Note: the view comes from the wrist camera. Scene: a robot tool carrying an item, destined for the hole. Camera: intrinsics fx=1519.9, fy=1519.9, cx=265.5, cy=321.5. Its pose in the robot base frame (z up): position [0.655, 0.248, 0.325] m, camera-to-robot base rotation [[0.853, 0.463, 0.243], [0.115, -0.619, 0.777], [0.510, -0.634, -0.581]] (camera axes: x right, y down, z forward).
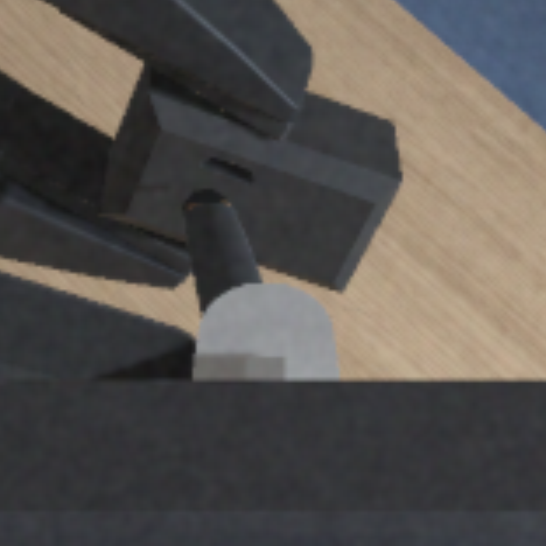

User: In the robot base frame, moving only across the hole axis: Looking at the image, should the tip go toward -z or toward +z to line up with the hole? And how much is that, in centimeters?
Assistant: 0.28 cm +z
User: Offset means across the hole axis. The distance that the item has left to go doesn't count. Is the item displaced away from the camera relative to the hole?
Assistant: Yes
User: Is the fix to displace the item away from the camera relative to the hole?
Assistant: No
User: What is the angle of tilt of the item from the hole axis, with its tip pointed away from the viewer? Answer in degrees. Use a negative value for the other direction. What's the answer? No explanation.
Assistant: 5
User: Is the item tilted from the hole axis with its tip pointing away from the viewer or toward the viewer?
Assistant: away
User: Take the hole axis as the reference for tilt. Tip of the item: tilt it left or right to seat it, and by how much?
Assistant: Right by 9°
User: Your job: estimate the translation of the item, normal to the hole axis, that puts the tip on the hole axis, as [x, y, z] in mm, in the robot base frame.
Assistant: [1.5, 0.4, 2.8]
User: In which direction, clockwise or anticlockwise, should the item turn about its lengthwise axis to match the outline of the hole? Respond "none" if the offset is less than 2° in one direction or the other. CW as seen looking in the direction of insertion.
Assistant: clockwise
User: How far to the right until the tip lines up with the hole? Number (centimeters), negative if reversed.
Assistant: 0.27
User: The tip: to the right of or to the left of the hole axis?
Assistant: left
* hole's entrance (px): (228, 169)
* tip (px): (203, 191)
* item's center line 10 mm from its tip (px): (215, 235)
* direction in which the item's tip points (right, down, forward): [-0.16, -0.53, 0.83]
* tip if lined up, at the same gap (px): (228, 178)
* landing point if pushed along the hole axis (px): (203, 182)
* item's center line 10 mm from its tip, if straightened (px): (201, 242)
